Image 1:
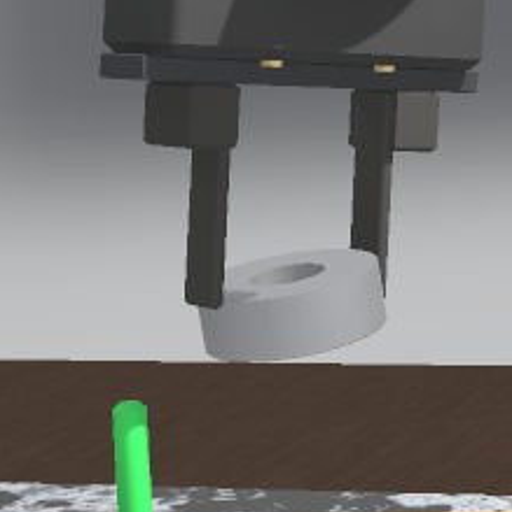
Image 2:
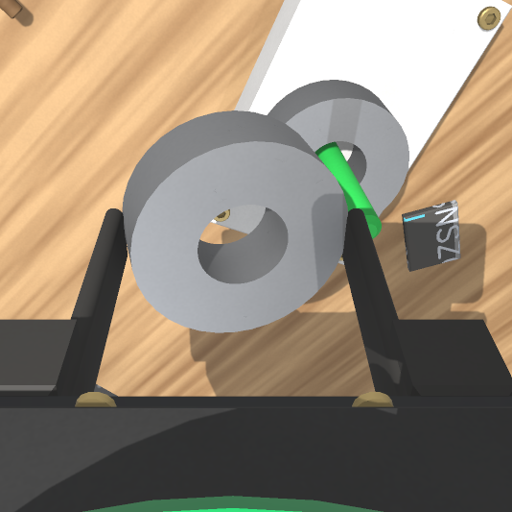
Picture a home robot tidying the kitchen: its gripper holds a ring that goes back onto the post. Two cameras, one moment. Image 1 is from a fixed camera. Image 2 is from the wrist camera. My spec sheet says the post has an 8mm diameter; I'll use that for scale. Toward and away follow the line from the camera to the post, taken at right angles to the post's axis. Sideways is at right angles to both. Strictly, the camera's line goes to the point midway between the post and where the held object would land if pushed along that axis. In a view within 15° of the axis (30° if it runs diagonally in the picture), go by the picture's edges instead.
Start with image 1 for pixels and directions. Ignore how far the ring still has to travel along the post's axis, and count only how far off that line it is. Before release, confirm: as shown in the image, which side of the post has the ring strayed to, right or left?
Right

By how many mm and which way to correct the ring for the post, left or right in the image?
40 mm left

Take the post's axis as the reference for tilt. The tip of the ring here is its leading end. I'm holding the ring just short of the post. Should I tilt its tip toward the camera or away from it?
Toward the camera.

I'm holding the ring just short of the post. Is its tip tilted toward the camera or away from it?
Away from the camera.

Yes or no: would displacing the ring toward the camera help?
Yes

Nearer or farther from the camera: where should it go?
nearer

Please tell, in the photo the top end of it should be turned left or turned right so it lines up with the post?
right

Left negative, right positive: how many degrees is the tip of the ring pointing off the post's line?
7°
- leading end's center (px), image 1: [296, 333]
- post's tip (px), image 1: [129, 402]
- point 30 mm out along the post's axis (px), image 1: [123, 278]
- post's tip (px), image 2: [368, 232]
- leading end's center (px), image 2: [225, 207]
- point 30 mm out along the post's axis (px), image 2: [407, 307]
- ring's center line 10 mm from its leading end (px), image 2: [236, 232]
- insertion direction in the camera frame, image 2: [-0.11, -0.56, 0.82]
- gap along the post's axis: 13 mm
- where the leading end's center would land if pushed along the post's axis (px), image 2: [220, 180]
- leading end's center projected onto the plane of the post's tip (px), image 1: [299, 383]
